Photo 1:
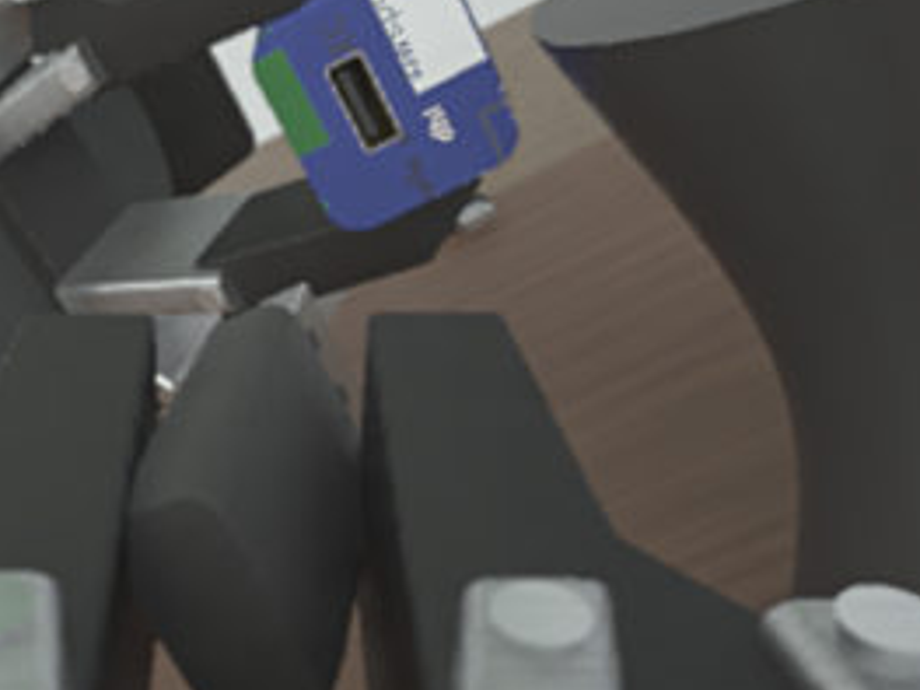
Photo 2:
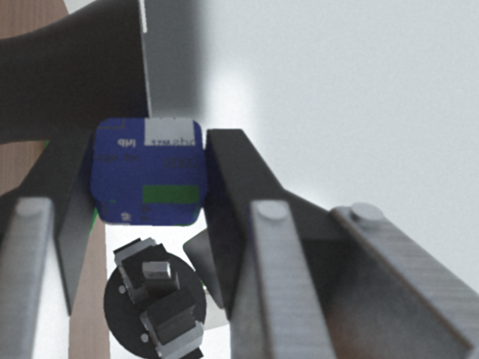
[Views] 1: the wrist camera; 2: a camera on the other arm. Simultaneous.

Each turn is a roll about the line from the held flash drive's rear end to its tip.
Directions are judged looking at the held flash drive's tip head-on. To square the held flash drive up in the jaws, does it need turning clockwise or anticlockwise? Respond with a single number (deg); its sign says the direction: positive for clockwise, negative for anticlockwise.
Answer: -28

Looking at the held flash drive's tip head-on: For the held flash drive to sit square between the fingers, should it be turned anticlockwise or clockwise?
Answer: Anticlockwise
